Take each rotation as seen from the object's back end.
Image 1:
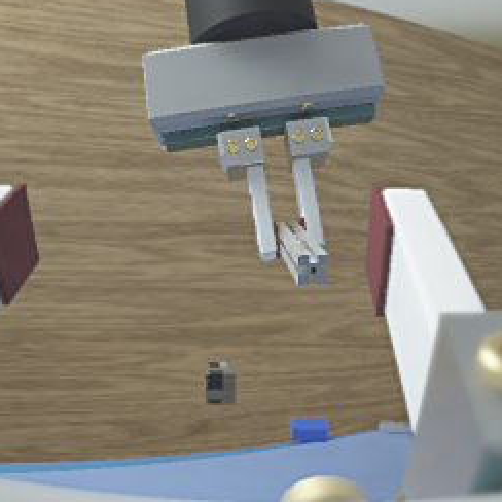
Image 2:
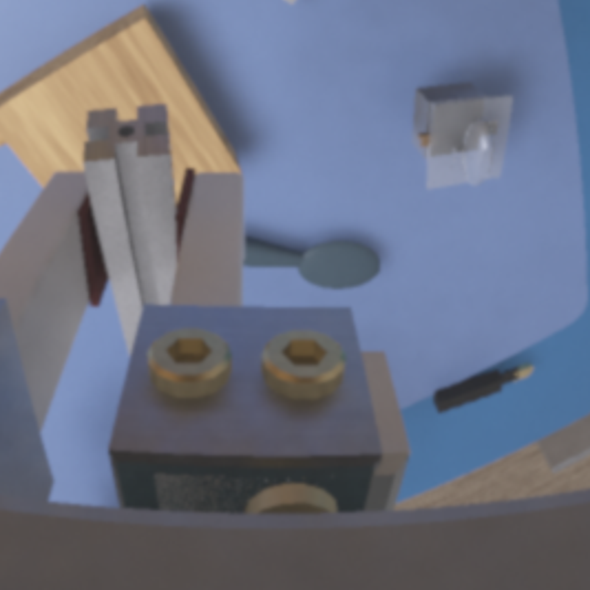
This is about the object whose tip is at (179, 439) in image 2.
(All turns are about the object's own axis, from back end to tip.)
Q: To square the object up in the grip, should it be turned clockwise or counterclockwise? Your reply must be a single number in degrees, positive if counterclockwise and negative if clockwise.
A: -8

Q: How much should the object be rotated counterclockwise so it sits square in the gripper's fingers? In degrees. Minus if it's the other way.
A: -8
